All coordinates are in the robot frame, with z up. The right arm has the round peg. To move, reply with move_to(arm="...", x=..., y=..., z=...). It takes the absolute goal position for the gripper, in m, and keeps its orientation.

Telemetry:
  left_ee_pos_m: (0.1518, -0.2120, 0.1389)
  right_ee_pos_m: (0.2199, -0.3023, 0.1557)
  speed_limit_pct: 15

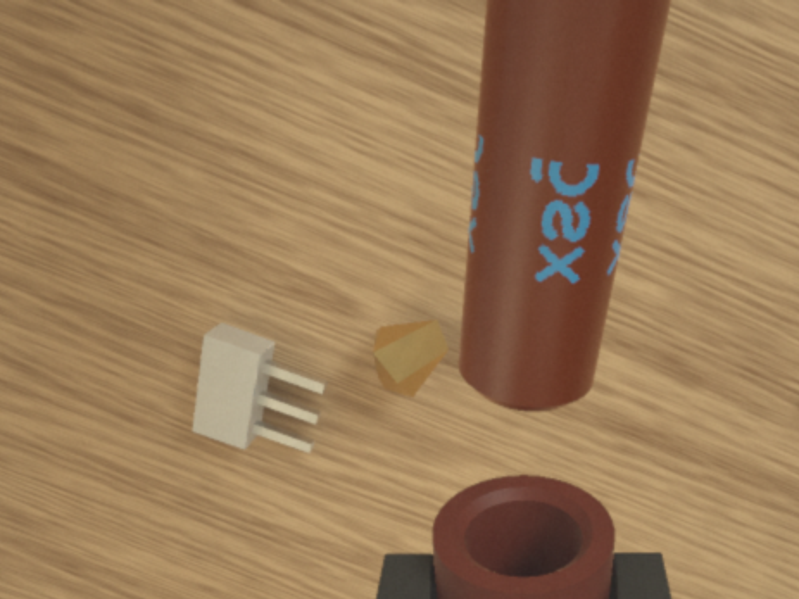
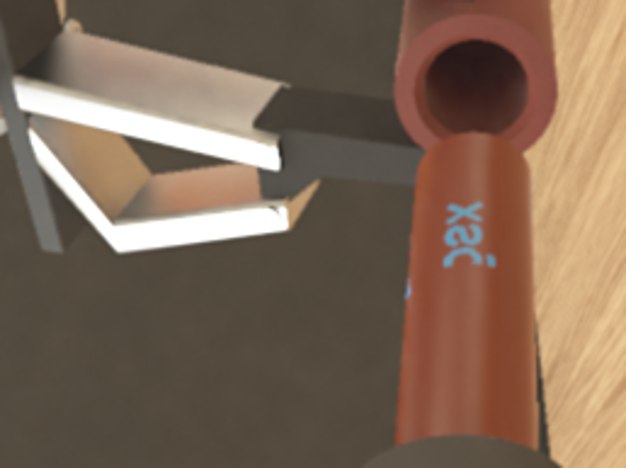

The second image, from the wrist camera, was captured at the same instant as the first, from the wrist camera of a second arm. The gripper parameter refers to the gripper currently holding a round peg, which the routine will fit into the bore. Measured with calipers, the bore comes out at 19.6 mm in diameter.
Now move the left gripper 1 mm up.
move_to(arm="left", x=0.1518, y=-0.2120, z=0.1399)
